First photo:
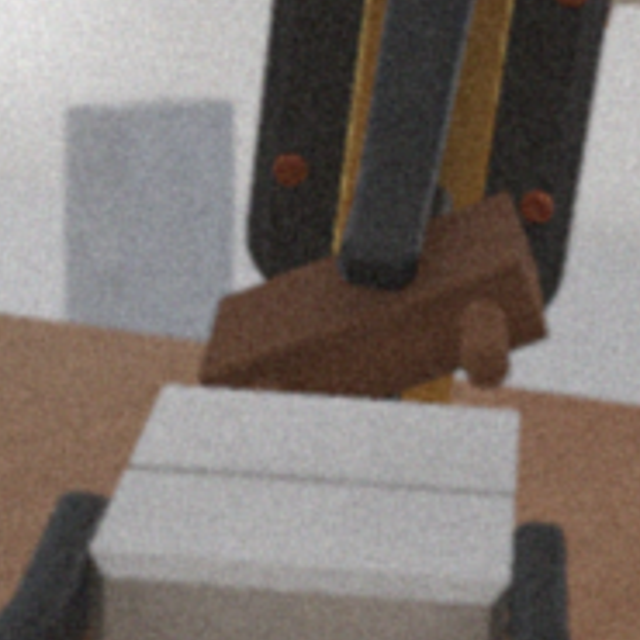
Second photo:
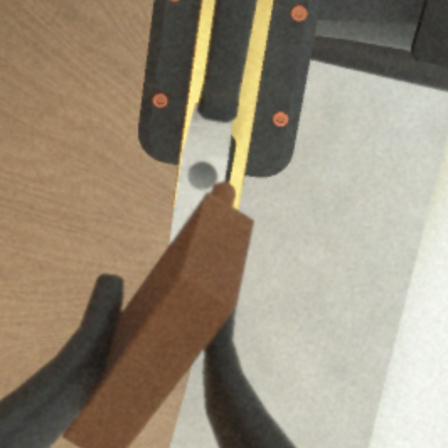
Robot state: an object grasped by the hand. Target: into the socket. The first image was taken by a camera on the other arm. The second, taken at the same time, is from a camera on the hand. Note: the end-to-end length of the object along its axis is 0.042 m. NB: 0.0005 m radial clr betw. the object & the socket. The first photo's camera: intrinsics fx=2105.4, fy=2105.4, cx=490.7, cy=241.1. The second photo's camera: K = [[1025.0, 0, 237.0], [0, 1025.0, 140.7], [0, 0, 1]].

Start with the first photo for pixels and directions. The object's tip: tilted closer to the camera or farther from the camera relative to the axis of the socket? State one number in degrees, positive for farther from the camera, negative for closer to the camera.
-4.2

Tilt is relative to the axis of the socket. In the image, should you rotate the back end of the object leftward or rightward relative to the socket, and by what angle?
Rightward, 3.2°

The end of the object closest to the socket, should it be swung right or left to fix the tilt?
It should be swung left.

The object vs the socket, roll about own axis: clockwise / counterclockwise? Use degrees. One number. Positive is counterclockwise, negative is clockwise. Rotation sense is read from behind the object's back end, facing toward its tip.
-24.2

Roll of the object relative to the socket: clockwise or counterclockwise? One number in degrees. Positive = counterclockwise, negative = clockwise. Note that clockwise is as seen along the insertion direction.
-24.2

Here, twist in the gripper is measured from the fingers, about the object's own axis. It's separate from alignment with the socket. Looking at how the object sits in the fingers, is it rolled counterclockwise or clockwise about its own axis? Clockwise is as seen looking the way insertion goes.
clockwise

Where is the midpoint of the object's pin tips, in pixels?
[371, 411]

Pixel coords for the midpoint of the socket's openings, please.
[339, 441]

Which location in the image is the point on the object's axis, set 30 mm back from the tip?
[376, 313]

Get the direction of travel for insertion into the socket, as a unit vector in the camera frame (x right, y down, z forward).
[-0.03, 0.33, -0.94]

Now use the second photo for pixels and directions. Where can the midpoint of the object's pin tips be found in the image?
[189, 239]

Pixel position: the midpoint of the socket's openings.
[193, 232]

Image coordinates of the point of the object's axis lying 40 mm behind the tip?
[148, 366]

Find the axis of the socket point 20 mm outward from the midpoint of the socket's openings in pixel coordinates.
[184, 280]

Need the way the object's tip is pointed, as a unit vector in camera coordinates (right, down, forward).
[0.11, -0.37, 0.92]

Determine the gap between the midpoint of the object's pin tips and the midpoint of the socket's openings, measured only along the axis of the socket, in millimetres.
8 mm

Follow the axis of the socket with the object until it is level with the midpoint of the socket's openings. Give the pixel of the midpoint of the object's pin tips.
[193, 222]

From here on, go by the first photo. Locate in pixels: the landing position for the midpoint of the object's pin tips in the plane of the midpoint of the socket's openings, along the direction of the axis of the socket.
[363, 447]
